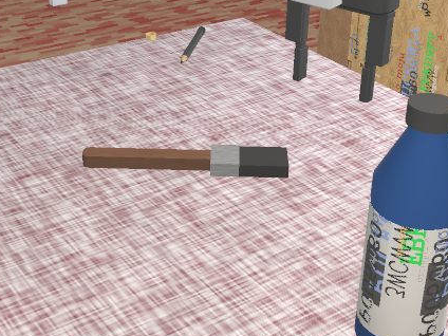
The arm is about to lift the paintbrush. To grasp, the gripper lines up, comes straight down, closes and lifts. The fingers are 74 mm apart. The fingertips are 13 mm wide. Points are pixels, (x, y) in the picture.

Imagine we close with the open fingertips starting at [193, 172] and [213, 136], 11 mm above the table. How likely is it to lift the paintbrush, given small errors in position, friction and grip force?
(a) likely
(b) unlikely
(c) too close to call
c
